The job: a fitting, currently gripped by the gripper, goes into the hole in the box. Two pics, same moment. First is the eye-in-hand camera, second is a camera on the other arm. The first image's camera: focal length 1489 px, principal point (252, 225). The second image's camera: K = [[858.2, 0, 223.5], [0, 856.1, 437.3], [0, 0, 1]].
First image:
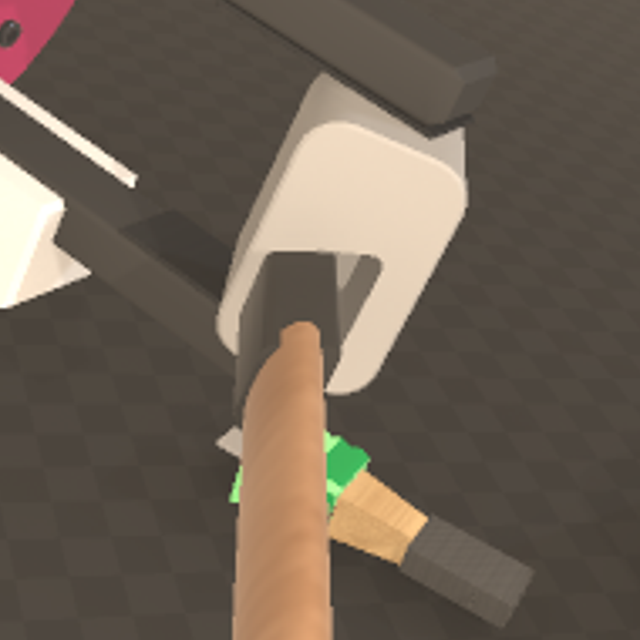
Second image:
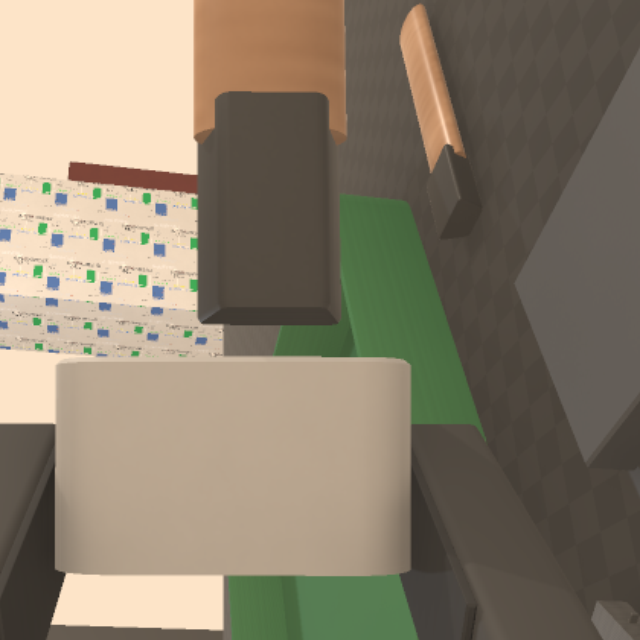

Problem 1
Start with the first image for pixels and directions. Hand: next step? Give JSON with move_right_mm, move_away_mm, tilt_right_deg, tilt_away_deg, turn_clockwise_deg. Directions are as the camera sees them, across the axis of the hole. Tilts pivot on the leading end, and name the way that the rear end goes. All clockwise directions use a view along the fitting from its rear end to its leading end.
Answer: {"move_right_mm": 5.3, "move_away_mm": 2.4, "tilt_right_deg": -5, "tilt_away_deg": -1, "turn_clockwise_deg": 2}
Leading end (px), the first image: (283, 293)
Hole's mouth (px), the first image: (325, 299)
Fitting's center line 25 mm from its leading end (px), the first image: (282, 409)
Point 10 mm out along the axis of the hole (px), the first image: (320, 338)
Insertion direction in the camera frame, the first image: [0.11, -0.43, 0.89]
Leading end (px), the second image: (271, 316)
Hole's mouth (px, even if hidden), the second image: (277, 366)
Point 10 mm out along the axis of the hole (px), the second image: (278, 276)
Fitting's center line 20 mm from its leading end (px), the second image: (270, 130)
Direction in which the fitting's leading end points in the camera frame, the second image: [0.00, 1.00, -0.10]
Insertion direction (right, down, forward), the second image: [0.00, 1.00, 0.00]
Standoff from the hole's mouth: 4.7 mm
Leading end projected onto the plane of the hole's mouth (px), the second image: (271, 361)
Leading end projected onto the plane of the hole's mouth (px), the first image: (287, 275)
